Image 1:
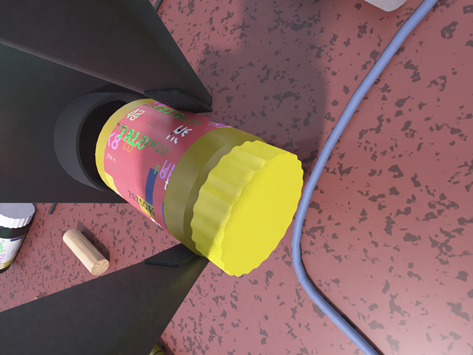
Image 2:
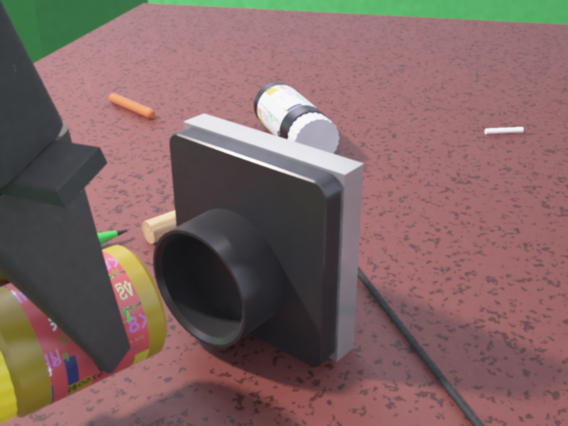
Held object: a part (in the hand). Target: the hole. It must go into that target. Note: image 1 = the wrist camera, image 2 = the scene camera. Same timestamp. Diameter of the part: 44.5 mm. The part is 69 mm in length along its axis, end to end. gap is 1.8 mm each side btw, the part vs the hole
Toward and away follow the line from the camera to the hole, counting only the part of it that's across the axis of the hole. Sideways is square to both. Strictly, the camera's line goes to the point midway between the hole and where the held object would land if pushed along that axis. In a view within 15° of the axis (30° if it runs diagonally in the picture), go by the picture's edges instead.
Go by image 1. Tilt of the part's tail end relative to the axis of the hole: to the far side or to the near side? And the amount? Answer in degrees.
0°
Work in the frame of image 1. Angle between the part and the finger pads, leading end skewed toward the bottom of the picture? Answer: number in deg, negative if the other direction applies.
-22
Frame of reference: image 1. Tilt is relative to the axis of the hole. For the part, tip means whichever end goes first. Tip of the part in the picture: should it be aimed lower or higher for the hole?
lower
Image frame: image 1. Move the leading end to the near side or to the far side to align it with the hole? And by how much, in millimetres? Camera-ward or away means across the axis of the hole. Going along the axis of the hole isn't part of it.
12.6 mm to the far side
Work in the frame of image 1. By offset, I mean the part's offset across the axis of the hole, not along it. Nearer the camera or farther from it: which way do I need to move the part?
Farther from it.
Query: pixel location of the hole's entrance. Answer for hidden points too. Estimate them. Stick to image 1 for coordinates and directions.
(128, 145)
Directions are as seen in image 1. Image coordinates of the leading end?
(143, 148)
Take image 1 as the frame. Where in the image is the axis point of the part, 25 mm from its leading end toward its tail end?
(178, 167)
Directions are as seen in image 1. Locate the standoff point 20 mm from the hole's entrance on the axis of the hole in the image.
(151, 150)
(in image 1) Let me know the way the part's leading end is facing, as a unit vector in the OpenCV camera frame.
[-0.75, -0.37, 0.55]
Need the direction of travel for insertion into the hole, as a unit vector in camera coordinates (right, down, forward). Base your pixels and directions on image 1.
[-0.80, -0.18, 0.57]
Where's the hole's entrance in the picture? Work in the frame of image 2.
(197, 289)
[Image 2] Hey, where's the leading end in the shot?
(139, 298)
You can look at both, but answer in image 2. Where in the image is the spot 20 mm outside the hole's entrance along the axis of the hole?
(161, 311)
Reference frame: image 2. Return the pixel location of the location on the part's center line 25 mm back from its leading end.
(78, 323)
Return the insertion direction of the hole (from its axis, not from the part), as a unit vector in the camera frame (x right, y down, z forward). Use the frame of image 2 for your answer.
[0.63, -0.37, 0.68]
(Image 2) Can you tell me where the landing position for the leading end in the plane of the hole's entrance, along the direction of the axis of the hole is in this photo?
(195, 264)
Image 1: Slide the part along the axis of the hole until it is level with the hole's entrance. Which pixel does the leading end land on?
(106, 140)
